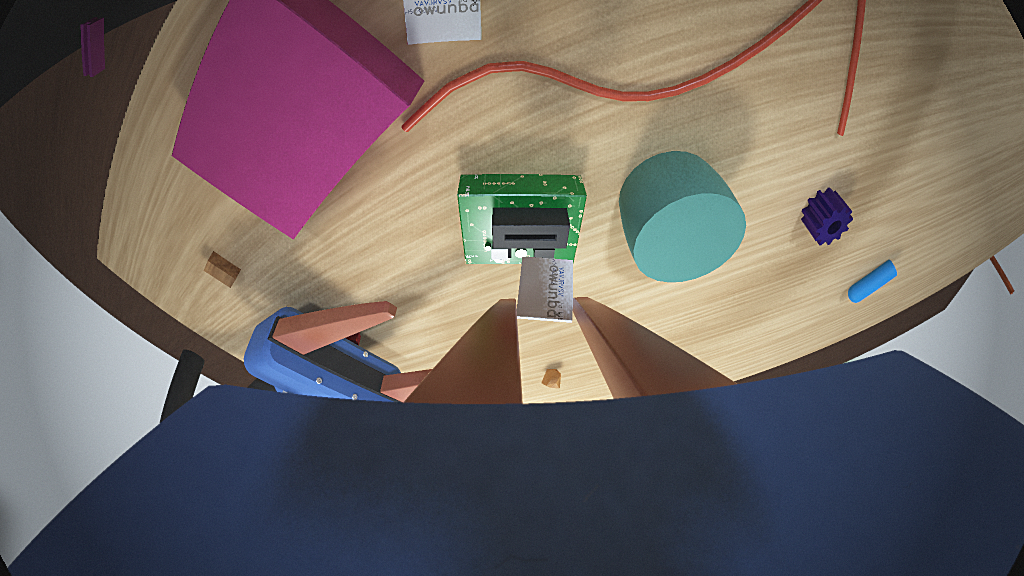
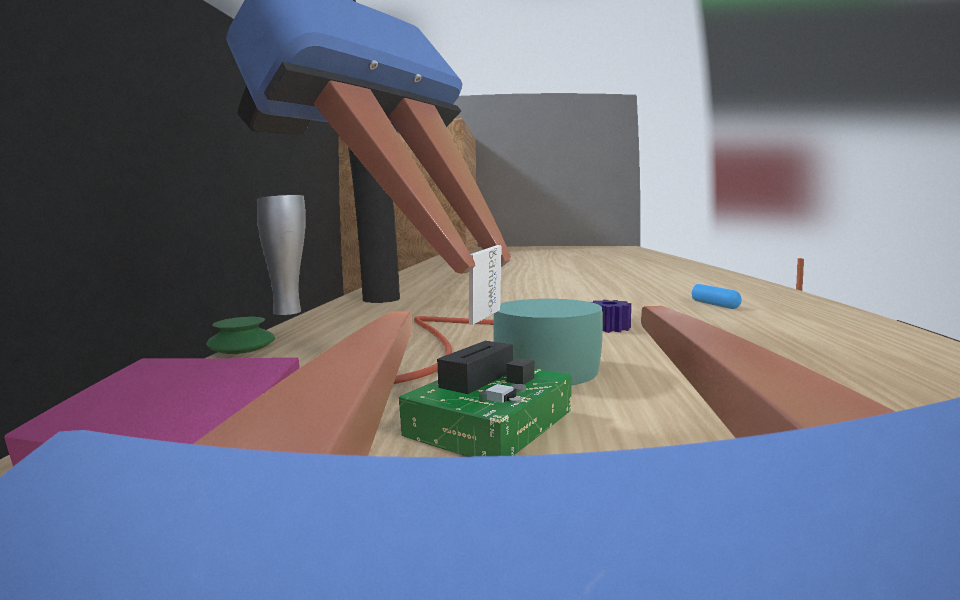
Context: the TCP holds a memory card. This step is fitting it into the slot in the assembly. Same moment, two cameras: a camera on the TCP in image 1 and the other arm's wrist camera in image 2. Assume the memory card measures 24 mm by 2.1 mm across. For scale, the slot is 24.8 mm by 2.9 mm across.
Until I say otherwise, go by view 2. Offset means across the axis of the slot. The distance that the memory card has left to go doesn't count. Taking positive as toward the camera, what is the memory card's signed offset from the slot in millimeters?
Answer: -6.0 mm
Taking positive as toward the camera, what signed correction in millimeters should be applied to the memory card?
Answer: +6.0 mm
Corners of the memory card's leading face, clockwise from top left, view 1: (522, 255), (573, 259), (572, 262), (522, 258)
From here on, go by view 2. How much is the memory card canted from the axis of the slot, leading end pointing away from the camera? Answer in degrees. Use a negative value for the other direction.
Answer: +9
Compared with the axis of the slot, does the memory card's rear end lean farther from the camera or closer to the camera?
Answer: Closer
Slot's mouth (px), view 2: (476, 350)
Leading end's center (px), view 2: (485, 316)
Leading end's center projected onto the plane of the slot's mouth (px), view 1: (545, 237)
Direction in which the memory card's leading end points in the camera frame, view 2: [-0.01, 0.95, 0.31]
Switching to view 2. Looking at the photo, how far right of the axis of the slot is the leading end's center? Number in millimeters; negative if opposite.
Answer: +4.2
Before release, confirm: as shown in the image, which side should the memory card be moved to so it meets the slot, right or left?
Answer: Left
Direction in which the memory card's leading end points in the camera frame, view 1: [0.10, -0.85, 0.52]
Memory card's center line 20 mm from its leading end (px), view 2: (485, 275)
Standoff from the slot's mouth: 14.7 mm
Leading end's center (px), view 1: (547, 259)
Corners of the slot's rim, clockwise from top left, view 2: (458, 356), (488, 344), (493, 345), (463, 357)
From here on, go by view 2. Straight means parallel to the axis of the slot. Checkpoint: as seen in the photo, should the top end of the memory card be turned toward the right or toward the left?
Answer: left
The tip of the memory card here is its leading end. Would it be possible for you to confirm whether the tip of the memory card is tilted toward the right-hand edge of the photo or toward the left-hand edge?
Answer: It is tilted toward the left-hand edge.
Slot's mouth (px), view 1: (530, 237)
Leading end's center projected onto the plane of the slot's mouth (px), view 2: (485, 347)
